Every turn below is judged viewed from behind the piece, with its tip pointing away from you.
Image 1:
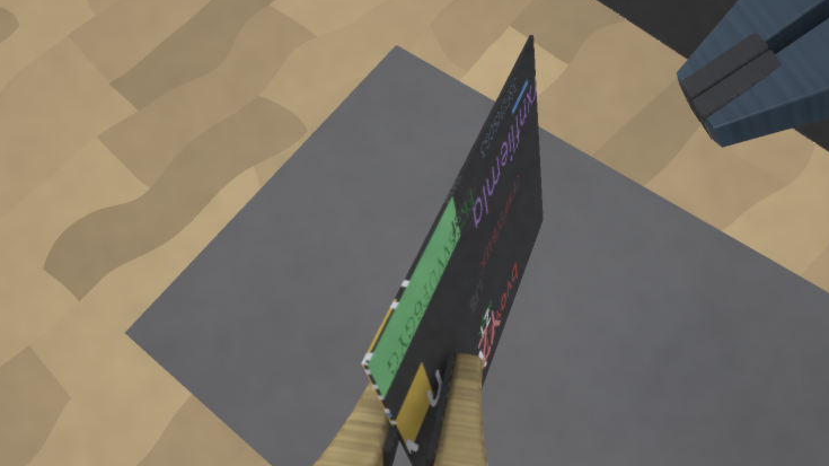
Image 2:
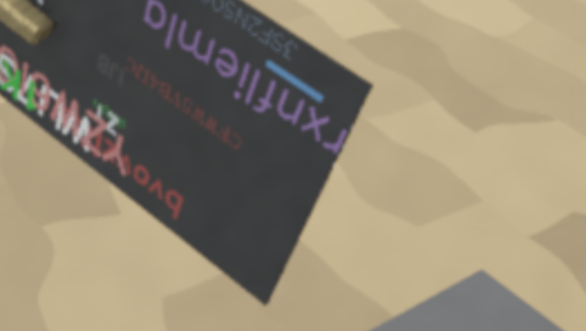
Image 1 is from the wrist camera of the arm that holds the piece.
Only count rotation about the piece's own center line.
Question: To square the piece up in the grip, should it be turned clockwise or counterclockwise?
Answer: Clockwise
